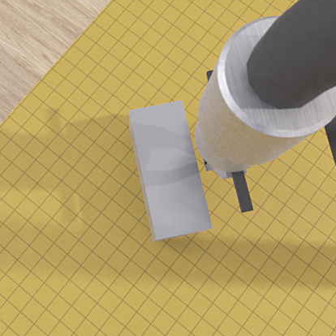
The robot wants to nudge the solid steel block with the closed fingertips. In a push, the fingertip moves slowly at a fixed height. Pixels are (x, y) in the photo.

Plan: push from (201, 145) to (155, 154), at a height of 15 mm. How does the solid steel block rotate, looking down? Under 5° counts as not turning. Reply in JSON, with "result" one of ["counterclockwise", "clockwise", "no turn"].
{"result": "counterclockwise"}
